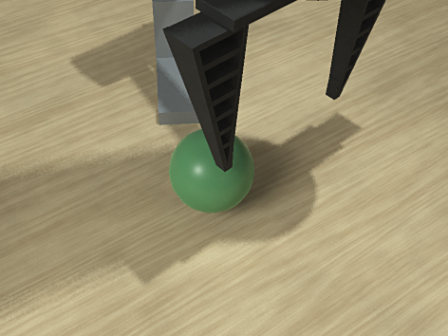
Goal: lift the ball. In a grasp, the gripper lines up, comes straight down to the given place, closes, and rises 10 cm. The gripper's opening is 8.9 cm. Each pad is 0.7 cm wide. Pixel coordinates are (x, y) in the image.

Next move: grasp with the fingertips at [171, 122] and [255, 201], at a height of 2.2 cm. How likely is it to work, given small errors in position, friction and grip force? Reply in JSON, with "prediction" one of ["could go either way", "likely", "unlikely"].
{"prediction": "could go either way"}
